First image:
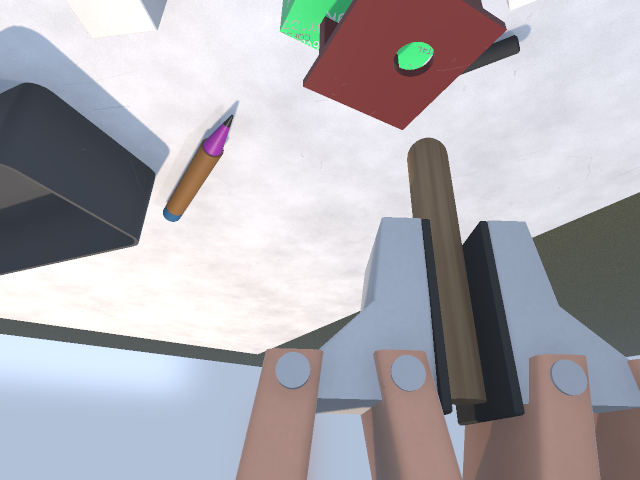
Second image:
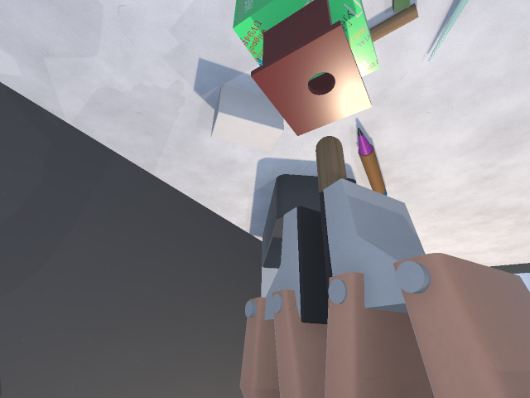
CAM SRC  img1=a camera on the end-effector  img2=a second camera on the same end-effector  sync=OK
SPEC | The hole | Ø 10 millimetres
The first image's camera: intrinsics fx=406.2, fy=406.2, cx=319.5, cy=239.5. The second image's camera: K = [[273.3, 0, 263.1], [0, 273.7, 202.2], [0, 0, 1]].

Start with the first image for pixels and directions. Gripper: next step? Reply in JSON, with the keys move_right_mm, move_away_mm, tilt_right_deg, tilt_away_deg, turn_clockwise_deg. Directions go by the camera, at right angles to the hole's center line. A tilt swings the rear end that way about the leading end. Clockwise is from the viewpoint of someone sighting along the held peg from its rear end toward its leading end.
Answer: {"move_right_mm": -0.2, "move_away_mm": 0.0, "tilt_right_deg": 0, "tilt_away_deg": 0, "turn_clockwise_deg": 0}

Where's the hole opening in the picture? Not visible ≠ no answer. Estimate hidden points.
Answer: [413, 60]

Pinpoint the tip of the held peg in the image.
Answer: [425, 142]

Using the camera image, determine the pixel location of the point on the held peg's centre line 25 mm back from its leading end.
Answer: [438, 246]

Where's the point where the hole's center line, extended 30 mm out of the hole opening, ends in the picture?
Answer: [426, 156]

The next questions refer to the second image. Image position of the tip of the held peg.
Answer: [327, 139]

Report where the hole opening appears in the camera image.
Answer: [321, 84]

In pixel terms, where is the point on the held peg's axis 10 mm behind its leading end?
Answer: [330, 164]

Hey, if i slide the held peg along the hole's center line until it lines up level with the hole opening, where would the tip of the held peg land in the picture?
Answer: [321, 83]

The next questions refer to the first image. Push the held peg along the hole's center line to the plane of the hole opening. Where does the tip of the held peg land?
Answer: [414, 59]
